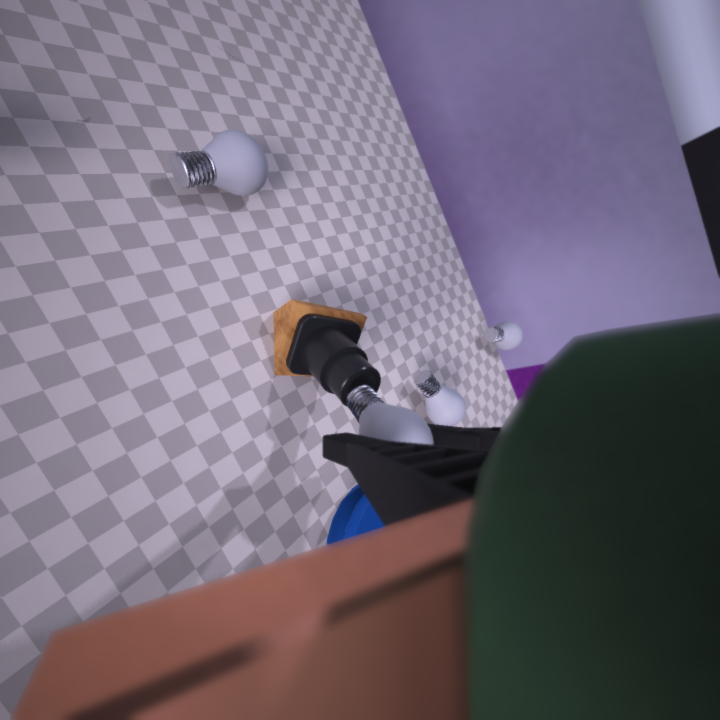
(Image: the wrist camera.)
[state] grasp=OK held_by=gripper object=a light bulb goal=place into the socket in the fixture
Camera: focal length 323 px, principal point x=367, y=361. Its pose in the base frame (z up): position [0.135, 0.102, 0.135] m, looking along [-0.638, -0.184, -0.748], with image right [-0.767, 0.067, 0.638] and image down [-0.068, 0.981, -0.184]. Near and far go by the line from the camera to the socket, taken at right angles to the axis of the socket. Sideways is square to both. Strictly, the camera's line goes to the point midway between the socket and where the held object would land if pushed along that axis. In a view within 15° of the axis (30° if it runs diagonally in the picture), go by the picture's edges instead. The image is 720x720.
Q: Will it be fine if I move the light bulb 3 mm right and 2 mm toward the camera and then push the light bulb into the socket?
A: Not yet. Tilt the light bulb's tail end 3.5° right and 4.2° away from the camera, pivoting on its leading end. Then make that move, and slide it straight in.
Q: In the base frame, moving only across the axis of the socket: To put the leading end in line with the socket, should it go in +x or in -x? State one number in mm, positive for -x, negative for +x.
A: 0
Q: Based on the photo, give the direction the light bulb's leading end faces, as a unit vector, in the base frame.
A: [-0.09, -0.64, -0.76]
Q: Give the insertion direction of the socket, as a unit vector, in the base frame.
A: [0.00, -0.64, -0.77]
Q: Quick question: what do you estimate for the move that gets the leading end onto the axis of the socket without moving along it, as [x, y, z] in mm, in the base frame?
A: [0.3, -2.8, 2.3]
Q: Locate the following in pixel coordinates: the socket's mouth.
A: x=361, y=388
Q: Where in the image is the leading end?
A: x=359, y=397
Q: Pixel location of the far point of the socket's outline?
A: x=368, y=396
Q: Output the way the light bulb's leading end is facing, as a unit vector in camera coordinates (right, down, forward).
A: [-0.46, -0.48, 0.75]
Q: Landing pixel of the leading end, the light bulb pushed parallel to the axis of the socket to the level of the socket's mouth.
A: x=358, y=396
